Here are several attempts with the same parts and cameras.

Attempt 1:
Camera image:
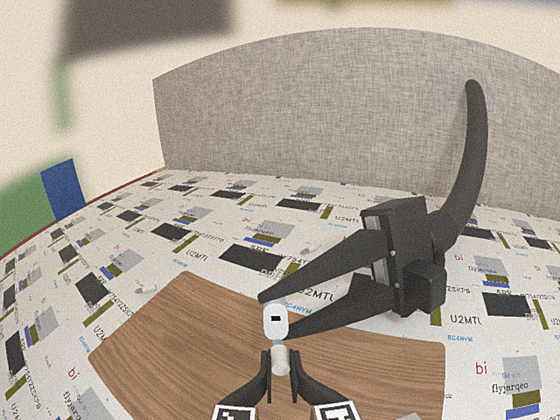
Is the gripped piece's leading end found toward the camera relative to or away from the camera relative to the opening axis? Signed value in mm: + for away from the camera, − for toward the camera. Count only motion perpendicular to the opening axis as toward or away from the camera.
6.7
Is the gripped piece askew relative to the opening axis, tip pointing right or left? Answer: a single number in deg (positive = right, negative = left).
-1
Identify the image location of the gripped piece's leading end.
(277, 340)
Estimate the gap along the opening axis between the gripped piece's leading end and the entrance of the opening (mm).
21.6 mm

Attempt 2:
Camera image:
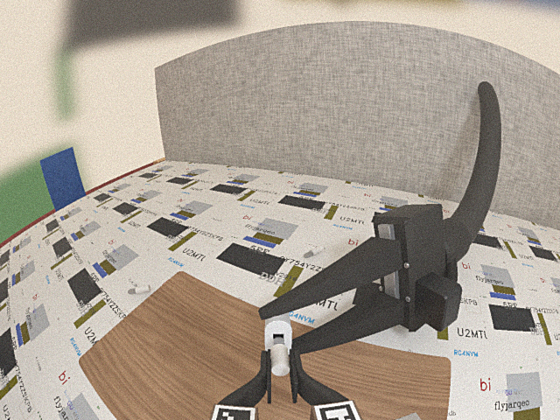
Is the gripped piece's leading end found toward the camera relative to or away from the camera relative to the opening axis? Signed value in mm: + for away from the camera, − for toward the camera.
0.0
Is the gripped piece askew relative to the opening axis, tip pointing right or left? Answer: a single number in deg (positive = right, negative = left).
0
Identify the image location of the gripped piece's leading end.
(278, 338)
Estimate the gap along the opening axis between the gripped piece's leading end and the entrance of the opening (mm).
2.7 mm

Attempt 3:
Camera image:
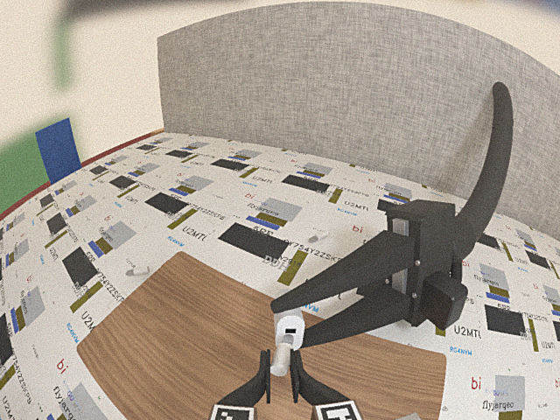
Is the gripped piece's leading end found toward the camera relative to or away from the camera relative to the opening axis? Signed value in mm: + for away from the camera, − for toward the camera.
2.0
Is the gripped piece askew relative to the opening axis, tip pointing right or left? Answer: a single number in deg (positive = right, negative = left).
16
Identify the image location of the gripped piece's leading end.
(289, 335)
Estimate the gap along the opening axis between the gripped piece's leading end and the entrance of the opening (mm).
2.2 mm

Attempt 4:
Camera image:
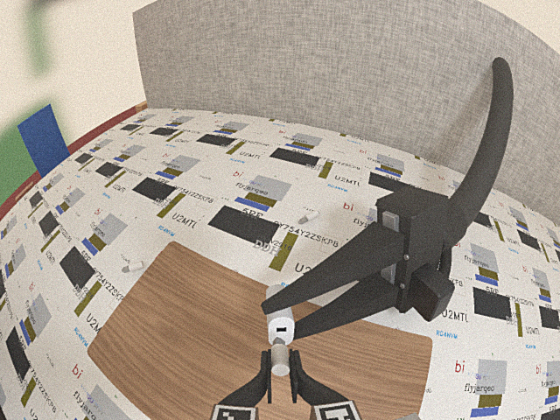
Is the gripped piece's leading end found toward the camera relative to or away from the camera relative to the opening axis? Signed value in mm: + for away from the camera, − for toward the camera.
-2.9
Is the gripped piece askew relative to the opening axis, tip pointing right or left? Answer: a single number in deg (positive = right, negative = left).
2
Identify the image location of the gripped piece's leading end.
(278, 338)
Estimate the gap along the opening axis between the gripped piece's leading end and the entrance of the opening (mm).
10.7 mm

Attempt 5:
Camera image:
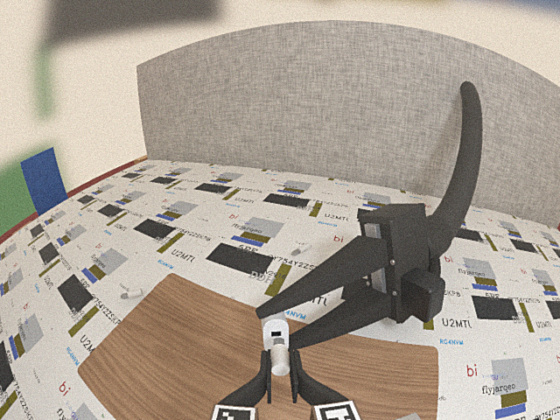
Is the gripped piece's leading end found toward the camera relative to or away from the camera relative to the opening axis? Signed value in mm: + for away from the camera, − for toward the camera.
-3.4
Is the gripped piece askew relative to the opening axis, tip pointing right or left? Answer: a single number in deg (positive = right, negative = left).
5
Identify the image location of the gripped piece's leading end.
(278, 338)
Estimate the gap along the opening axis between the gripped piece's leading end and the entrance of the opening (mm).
11.4 mm
